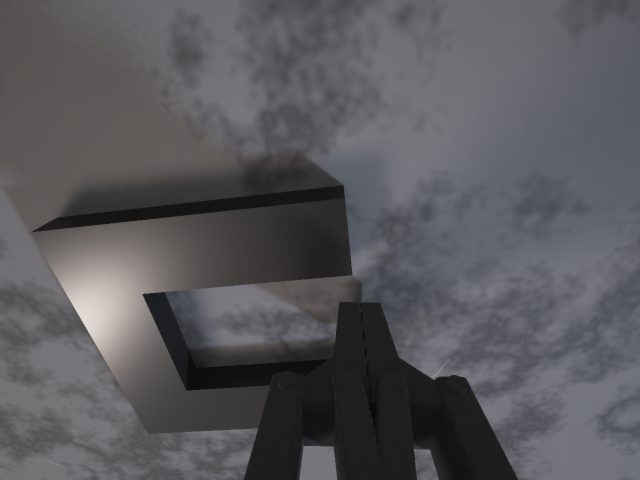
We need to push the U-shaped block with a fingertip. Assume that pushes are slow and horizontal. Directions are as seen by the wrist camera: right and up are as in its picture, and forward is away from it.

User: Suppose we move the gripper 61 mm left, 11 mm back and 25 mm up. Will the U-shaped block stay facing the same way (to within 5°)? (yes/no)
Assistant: no

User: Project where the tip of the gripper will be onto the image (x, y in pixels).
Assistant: (166, 251)

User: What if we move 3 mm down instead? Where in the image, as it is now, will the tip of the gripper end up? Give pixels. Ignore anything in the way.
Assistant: (359, 332)

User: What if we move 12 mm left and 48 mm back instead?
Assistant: (326, 382)
